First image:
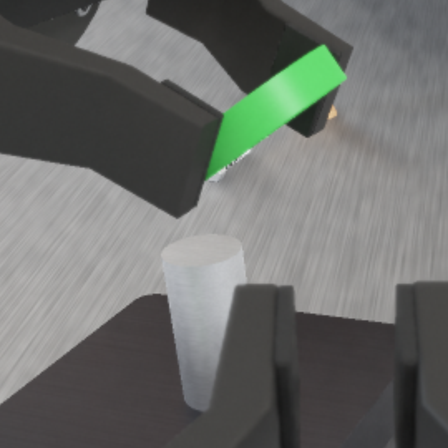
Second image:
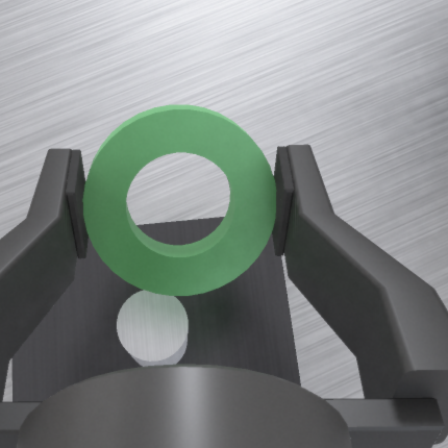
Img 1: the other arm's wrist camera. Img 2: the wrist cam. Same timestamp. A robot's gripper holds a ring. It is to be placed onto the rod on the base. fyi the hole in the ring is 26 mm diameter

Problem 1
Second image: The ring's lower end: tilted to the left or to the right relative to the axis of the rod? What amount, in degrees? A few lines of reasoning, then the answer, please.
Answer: Lower end at [178, 196]
10 mm back along its center line: [180, 207]
If it were straight, that would be at [178, 183]
The difference has a component of 2.6 px to the right
At about 4.24 px/mm, that's 2.6 / 4.24 = 0.6 mm
Its upper end leans asin(0.6 / 10) = 3° that way, so its lower end points to the left
So: Left, 3°
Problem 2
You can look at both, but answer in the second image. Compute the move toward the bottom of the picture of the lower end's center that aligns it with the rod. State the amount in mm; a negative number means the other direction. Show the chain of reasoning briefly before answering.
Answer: Lower end at [178, 196], rod at [152, 324]
Gap along the axis ≈ 33.5 mm
Pushed straight on, it lands at [179, 231]
Its miss has a component of 93.3 px toward the top of the picture
Scale that way ≈ 3.4 px/mm
Offset = 93.3 / 3.4 = 27.4 mm
So: 27.4
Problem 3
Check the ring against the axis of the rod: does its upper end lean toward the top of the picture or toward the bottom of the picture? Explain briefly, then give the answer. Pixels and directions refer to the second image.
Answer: Lower end at [178, 196]
10 mm back along its center line: [180, 207]
If it were straight, that would be at [178, 183]
The difference has a component of 22.3 px toward the bottom of the picture
At about 4.03 px/mm, that's 22.3 / 4.03 = 5.5 mm
Its upper end leans asin(5.5 / 10) = 33° that way, so its lower end points toward the top of the picture
So: Down
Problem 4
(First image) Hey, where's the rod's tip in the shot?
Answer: [201, 249]
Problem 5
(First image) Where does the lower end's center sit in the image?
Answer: [261, 140]
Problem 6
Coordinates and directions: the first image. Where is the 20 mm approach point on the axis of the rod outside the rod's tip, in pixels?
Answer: [190, 174]
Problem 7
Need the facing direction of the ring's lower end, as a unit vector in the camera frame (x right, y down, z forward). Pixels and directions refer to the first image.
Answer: [0.58, 0.80, 0.17]
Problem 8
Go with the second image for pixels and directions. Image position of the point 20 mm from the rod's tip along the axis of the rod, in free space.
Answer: [149, 314]
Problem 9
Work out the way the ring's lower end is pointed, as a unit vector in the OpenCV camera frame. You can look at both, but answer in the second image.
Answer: [-0.04, -0.26, 0.97]
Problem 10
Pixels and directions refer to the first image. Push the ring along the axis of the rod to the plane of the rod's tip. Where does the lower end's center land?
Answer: [277, 277]
